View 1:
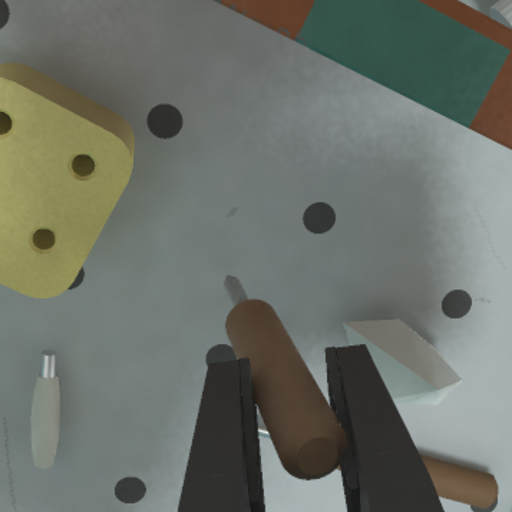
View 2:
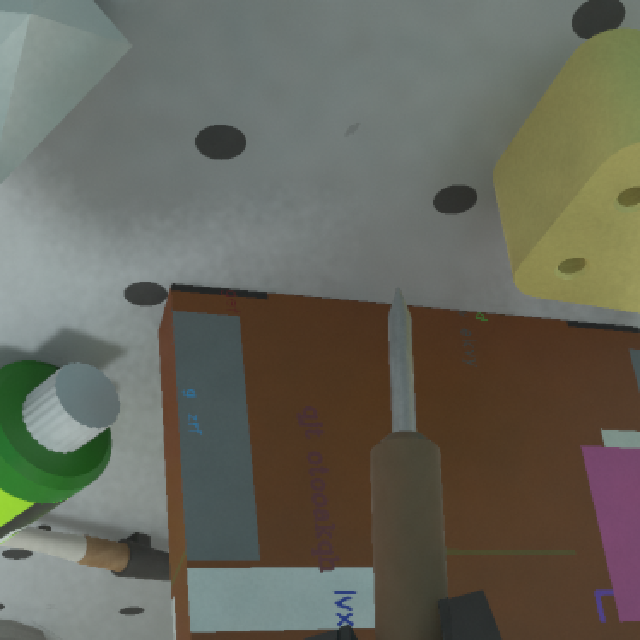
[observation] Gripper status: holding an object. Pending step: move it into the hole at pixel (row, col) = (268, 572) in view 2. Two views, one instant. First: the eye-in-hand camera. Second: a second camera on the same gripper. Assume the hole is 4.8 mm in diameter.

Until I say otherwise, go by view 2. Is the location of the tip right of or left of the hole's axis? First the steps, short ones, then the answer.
Tip at (398, 288), hole at (572, 268)
Gap along the axis ≈ 12.4 mm
Pushed straight in, it lands at (387, 221)
Its miss has a component of 171.8 px left
Scale that way ≈ 6.22 px/mm
Offset = 171.8 / 6.22 = 27.6 mm
Final answer: Left

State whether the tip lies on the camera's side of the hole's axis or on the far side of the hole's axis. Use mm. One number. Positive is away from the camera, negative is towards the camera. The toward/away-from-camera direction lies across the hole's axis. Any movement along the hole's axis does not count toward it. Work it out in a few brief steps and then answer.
View 2: tip at (398, 288), hole at (572, 268)
View 1: tip at (227, 276), hole at (82, 166)
Let g be the gap along the axis, d the offset away from view 2's camera, and s the offset to the right in view 2
s ≈ -27.6 mm
In view 2 it looks -3.7 mm out along the axis: 0.83 g + 0.55 d + 0.05 s = -3.7
In view 1 it looks 12.2 mm out along the axis: 0.25 g - 0.88 d + 0.41 s = 12.2
Solving: g = 12.6 mm, d = -23.2 mm
Final answer: -23.2

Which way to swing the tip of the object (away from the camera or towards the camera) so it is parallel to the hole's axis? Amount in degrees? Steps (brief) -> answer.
Tip at (398, 288)
50 mm back along its center line: (411, 612)
If it were straight, that would be at (448, 605)
The difference has a component of 1.3 px away from the camera
At about 2.51 px/mm, that's 1.3 / 2.51 = 0.5 mm
Its back end leans asin(0.5 / 50) = 1° that way, so its tip points towards the camera
Final answer: 1° away

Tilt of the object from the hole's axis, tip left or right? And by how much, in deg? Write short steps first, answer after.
Tip at (398, 288)
50 mm back along its center line: (411, 612)
If it were straight, that would be at (448, 605)
The difference has a component of 37.4 px left
At about 7.62 px/mm, that's 37.4 / 7.62 = 4.9 mm
Its back end leans asin(4.9 / 50) = 6° that way, so its tip points right
Final answer: 6° right
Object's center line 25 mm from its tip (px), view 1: (249, 320)
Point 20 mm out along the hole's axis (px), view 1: (74, 191)
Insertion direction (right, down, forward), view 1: [-0.16, -0.32, 0.93]
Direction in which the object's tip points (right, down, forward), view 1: [-0.25, -0.30, 0.92]
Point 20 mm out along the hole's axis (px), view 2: (596, 369)
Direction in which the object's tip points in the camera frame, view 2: [-0.05, -0.92, 0.39]
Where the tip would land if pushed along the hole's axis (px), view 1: (224, 256)

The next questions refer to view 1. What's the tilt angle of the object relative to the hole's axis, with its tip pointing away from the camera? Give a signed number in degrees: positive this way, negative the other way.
1

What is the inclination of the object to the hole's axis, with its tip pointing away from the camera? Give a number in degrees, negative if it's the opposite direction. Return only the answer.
1
